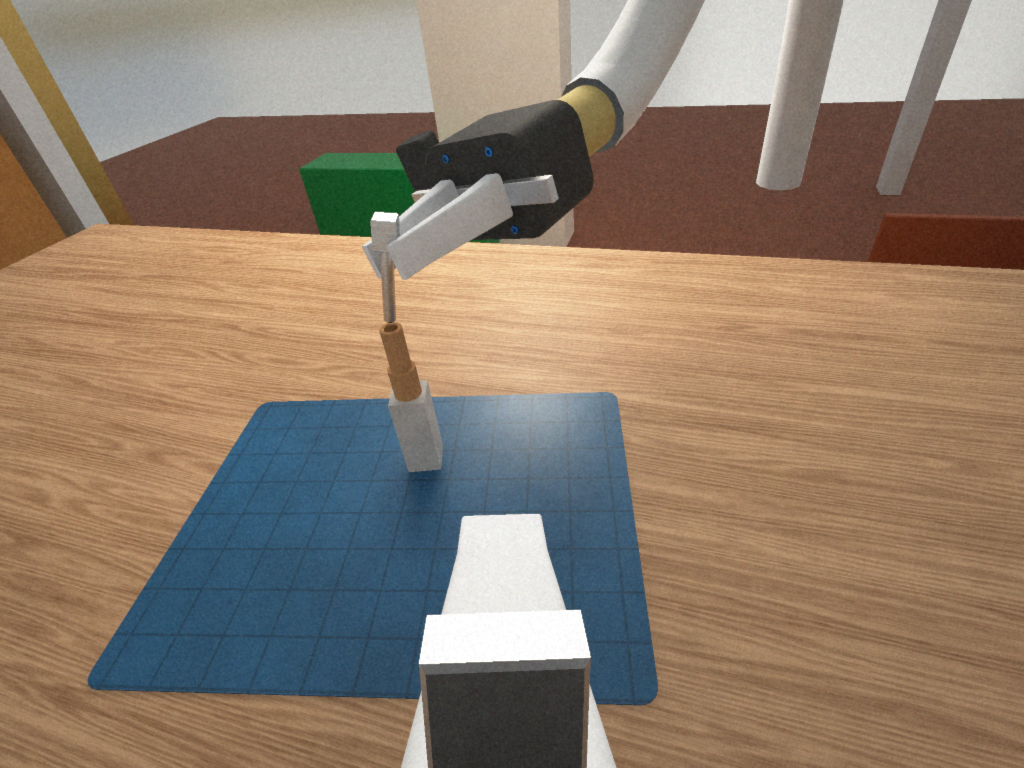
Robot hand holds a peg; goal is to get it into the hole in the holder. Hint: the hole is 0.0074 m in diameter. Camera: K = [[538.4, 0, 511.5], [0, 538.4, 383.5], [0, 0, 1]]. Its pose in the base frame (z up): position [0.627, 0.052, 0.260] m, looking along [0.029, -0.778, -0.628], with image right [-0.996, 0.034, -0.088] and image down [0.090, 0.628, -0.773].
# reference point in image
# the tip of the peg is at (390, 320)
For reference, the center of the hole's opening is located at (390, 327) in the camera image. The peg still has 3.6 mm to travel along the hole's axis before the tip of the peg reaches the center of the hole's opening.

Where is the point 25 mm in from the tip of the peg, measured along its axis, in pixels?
(388, 278)
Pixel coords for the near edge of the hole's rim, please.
(391, 331)
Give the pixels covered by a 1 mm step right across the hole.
1.9
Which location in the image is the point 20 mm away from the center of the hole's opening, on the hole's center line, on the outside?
(381, 295)
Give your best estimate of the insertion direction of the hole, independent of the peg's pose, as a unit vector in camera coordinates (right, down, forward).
[0.09, 0.77, 0.63]
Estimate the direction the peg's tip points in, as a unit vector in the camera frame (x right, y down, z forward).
[-0.09, 0.81, 0.59]
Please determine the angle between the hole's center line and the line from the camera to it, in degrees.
59
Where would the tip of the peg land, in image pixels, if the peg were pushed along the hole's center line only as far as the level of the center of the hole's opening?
(391, 326)
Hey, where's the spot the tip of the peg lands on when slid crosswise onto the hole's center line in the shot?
(388, 322)
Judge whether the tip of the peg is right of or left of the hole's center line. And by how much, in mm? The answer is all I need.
0.8 mm right
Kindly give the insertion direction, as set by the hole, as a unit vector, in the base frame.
[0.00, 0.00, -1.00]
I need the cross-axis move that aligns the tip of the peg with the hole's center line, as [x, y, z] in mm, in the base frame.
[0.5, 1.2, 0.0]
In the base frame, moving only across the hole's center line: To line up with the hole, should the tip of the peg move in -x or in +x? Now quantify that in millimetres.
0.5 mm +x
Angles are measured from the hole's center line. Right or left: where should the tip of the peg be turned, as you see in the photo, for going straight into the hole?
right
